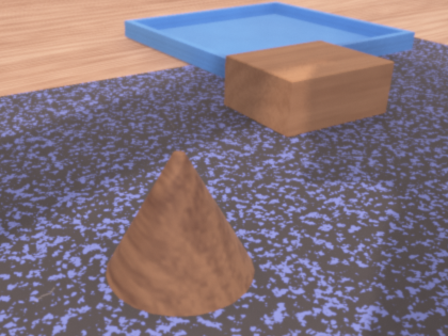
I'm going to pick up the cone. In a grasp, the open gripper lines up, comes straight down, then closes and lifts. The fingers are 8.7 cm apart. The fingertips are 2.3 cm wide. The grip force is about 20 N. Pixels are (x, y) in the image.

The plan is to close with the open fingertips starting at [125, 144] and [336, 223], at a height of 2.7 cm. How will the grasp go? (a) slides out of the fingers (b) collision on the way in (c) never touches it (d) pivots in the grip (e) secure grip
a
